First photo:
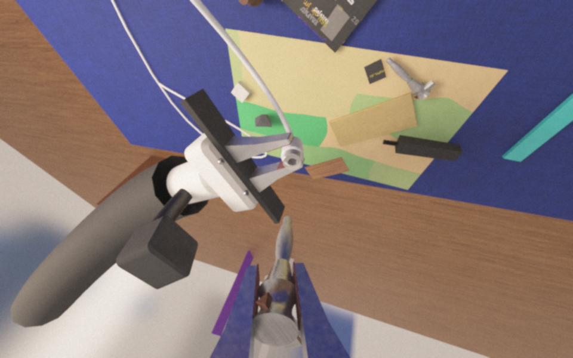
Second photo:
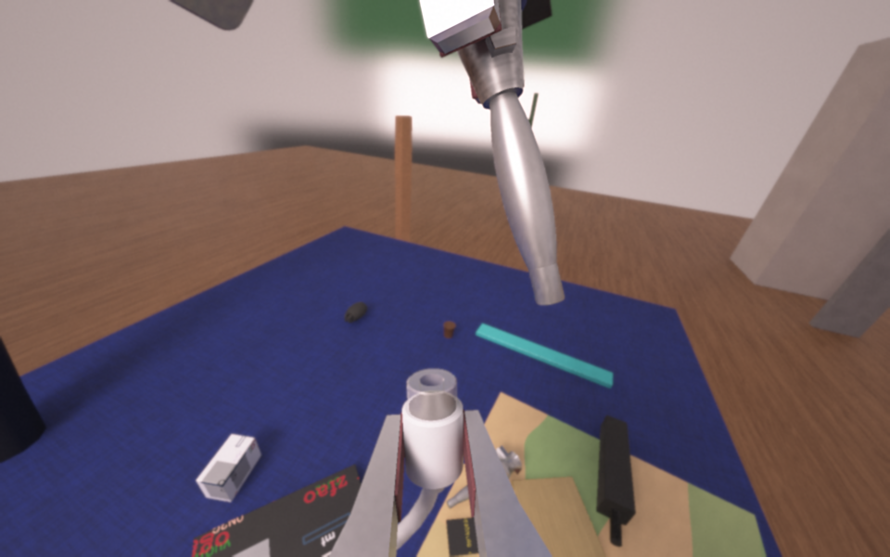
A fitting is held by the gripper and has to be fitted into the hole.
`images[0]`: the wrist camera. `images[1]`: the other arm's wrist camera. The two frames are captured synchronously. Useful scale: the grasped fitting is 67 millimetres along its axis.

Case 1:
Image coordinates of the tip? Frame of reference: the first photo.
x=287, y=219
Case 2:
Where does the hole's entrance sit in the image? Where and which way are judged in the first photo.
x=292, y=162
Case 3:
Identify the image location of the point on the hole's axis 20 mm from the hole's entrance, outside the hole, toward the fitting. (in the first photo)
x=291, y=179
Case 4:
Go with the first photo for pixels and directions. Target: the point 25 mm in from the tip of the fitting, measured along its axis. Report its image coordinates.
x=284, y=244
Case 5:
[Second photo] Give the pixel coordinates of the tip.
x=550, y=300
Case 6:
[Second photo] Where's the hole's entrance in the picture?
x=431, y=379
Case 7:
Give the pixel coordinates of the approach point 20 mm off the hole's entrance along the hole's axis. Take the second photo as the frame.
x=429, y=304
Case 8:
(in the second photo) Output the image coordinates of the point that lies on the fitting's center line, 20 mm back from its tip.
x=527, y=201
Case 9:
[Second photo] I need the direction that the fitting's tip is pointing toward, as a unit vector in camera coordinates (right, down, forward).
[0.26, 0.96, 0.11]
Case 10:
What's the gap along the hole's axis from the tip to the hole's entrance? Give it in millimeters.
24.1 mm
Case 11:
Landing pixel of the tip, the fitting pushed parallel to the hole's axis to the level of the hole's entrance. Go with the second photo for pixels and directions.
x=545, y=409
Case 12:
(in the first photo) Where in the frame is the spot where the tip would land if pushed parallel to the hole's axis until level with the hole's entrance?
x=288, y=195
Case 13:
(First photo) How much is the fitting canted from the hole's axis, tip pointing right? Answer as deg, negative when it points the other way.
2
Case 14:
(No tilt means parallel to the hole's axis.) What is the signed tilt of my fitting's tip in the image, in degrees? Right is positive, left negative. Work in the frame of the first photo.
2°
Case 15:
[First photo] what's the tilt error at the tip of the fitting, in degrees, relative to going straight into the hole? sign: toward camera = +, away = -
-14°
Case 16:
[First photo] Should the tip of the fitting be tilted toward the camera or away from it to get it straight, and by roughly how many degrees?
Toward the camera, 14°
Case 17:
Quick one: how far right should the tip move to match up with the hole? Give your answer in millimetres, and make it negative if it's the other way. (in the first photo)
1.6
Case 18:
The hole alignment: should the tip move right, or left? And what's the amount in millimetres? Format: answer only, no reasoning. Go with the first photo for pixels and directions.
1.6 mm right
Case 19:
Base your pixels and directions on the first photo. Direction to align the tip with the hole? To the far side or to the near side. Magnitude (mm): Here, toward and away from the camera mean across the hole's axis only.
28.4 mm to the near side
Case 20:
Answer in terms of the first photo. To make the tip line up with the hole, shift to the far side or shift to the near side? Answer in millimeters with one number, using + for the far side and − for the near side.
-28.4
